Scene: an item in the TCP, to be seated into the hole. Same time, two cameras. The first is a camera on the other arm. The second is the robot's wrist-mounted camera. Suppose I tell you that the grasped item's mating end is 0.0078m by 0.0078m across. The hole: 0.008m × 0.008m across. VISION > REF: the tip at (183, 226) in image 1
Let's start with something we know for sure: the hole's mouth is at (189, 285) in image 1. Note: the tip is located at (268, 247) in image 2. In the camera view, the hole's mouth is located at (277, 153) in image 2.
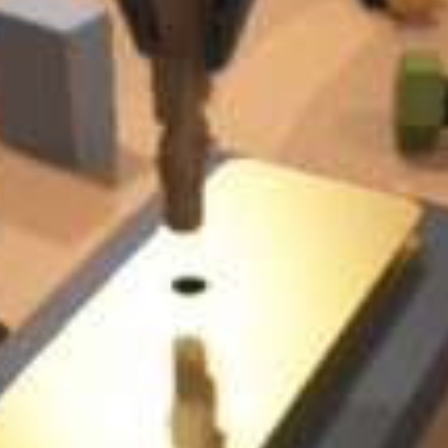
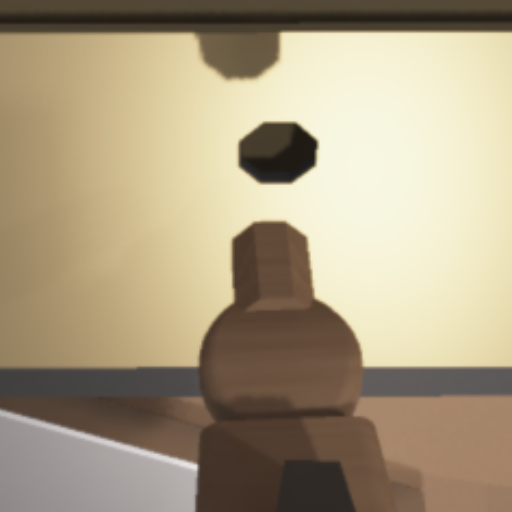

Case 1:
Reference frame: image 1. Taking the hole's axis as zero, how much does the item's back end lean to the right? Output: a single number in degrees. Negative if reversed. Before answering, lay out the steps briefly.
Tip at (183, 226)
30 mm back along its center line: (183, 84)
If it were straight, that would be at (182, 86)
The difference has a component of 0.8 px to the right
At about 5.34 px/mm, that's 0.8 / 5.34 = 0.1 mm
Its back end leans asin(0.1 / 30) = 0° that way
=> 0
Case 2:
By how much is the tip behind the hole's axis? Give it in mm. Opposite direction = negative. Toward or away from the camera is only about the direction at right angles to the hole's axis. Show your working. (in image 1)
Image 1: tip at (183, 226), hole at (189, 285)
Image 2: tip at (268, 247), hole at (277, 153)
Let g be the gap along the axis, d the offset away from image 1's camera, and s the offset to the right in image 1
s ≈ -1.1 mm
In image 1 it looks 11.7 mm out along the axis: 0.83 g + 0.56 d = 11.7
In image 2 it looks -1.5 mm across the axis (right is positive): 0.93 d + 0.36 s = -1.5
Solving: g = 14.9 mm, d = -1.2 mm
=> -1.2
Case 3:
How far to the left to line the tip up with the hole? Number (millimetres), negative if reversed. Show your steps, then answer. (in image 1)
Tip at (183, 226), hole at (189, 285)
Gap along the axis ≈ 15.0 mm
Pushed straight in, it lands at (184, 288)
Its miss has a component of 5.2 px to the left
Scale that way ≈ 4.7 px/mm
Offset = 5.2 / 4.7 = 1.1 mm
=> -1.1
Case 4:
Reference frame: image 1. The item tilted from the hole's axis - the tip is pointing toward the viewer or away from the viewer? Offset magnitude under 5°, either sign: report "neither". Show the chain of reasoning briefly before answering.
Tip at (183, 226)
30 mm back along its center line: (183, 84)
If it were straight, that would be at (182, 86)
The difference has a component of 2.0 px away from the viewer
At about 2.46 px/mm, that's 2.0 / 2.46 = 0.8 mm
Its back end leans asin(0.8 / 30) = 2° that way, so its tip points toward the viewer
=> neither
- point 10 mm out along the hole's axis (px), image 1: (189, 244)
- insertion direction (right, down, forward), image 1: [0.00, 0.70, 0.71]
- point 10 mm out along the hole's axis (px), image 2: (281, 217)
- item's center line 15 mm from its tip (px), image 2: (279, 356)
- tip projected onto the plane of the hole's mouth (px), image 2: (263, 150)
